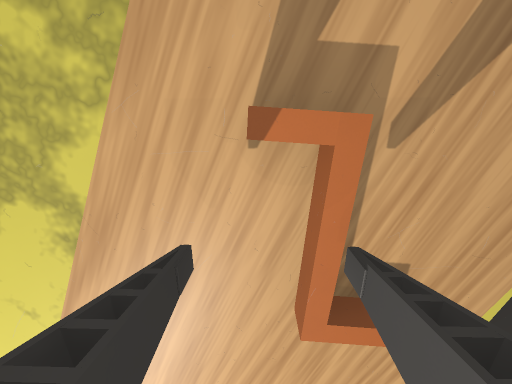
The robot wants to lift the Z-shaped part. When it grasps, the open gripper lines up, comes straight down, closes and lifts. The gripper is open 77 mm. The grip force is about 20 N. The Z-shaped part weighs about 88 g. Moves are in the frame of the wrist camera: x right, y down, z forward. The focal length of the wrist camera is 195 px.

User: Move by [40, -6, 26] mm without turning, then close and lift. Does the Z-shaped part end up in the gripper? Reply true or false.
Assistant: true

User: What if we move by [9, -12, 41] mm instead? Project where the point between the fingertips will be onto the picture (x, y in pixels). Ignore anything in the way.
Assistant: [277, 222]

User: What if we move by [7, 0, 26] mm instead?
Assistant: [277, 244]

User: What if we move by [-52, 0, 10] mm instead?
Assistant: [173, 252]

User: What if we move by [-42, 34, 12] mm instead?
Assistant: [193, 310]
